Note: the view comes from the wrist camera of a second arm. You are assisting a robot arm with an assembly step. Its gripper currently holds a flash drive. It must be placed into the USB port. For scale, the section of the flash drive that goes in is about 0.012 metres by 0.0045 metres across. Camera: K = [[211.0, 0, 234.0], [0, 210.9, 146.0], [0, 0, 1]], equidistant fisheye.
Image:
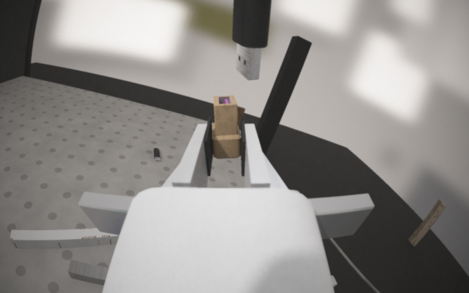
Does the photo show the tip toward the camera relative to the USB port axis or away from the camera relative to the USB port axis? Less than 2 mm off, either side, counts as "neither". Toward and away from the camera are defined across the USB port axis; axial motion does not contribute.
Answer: toward
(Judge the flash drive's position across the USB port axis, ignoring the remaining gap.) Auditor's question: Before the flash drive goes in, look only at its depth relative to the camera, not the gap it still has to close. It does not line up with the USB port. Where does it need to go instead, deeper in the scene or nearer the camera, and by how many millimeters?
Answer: Deeper in the scene, 10 mm
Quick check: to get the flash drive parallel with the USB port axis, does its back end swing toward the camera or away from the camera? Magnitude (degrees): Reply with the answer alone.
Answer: 13° away
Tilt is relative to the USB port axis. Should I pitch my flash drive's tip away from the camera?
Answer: No.
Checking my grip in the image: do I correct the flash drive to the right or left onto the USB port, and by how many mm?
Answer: Left, 9 mm
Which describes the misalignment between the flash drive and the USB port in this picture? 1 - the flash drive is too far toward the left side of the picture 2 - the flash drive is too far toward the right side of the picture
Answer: 2
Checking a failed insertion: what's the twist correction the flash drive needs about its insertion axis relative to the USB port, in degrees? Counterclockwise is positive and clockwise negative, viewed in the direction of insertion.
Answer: -15°
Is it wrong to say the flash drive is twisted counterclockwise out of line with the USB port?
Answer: No
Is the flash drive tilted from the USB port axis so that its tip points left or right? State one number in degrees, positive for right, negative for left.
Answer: -3
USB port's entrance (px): (224, 100)
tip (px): (246, 74)
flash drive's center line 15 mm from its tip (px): (249, 35)
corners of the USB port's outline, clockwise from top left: (218, 97), (229, 96), (231, 103), (219, 104)
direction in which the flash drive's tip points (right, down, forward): [-0.04, 0.76, 0.64]
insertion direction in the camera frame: [0.02, 0.89, 0.45]
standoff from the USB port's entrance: 12 mm
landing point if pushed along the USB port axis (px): (246, 105)
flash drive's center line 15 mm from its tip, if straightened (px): (246, 34)
